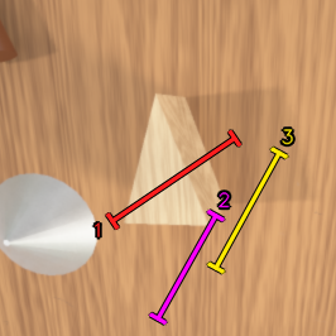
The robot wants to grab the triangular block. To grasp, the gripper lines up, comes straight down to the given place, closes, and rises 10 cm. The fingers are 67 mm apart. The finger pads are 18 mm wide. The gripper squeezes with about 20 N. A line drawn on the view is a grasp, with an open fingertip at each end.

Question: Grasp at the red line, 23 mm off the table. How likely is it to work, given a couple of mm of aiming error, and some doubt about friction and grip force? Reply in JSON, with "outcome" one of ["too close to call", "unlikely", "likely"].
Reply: {"outcome": "likely"}
